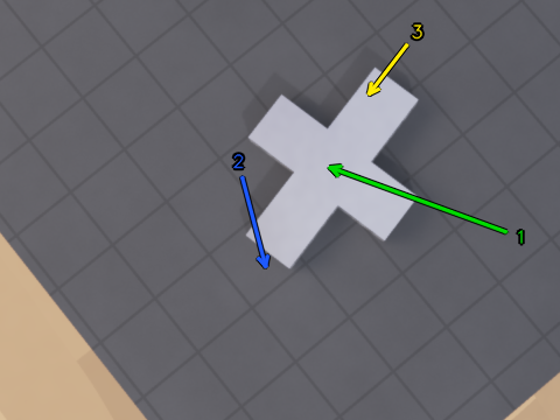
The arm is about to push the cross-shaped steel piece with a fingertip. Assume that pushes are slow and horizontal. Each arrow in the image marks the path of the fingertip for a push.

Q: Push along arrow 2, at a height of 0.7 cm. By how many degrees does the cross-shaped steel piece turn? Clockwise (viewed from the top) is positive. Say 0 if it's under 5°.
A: -17
